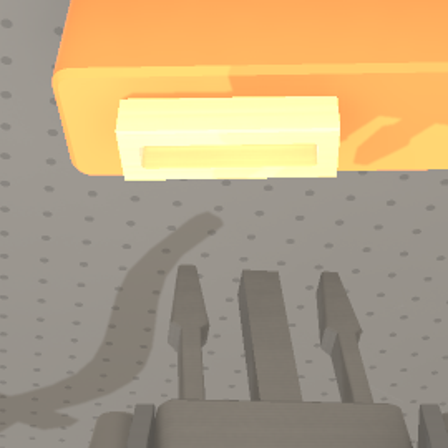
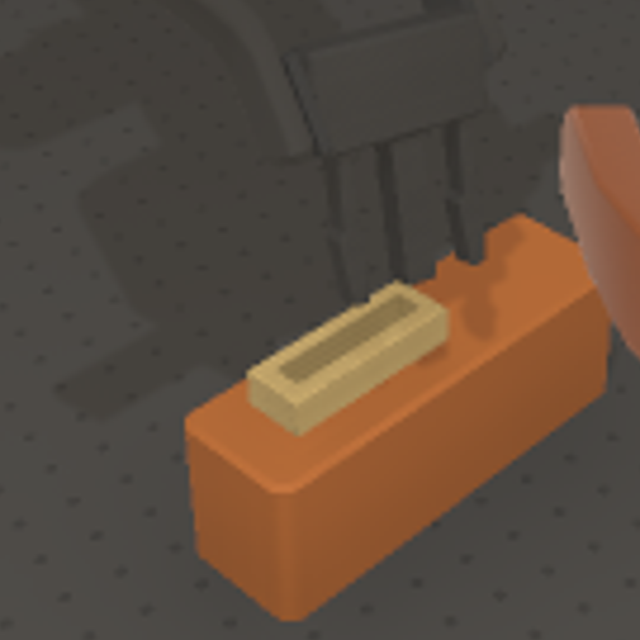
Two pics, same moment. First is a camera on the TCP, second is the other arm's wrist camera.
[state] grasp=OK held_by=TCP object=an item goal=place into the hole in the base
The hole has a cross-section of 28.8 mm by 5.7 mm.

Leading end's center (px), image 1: [257, 280]
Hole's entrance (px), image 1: [229, 156]
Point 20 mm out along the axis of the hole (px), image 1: [227, 263]
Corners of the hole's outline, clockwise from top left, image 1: [138, 146], [319, 143], [317, 166], [141, 169]
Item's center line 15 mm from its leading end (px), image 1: [269, 355]
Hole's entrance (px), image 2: [350, 337]
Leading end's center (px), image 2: [414, 279]
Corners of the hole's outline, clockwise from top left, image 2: [274, 369], [398, 293], [421, 307], [297, 384]
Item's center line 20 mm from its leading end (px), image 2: [400, 163]
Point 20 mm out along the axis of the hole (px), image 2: [347, 242]
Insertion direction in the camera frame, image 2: [-0.03, 0.84, 0.55]
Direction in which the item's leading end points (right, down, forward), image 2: [0.09, 0.94, 0.32]
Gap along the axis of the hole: 15.9 mm
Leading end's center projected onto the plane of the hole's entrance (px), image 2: [414, 355]
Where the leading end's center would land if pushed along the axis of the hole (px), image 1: [256, 198]
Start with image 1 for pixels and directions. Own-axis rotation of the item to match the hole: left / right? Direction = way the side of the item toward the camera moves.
Left
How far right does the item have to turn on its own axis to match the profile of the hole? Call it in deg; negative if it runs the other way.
-11
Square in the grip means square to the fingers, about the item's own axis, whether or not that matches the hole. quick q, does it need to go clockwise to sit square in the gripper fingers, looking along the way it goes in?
no
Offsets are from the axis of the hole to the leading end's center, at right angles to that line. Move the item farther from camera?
No
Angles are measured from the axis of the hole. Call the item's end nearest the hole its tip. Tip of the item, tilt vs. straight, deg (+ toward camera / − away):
-15°
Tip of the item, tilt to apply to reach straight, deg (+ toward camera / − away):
15°
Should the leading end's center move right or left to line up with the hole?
Left
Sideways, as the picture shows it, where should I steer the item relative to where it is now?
Further left
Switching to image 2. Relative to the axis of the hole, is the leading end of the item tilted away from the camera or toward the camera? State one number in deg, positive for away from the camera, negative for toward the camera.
-15
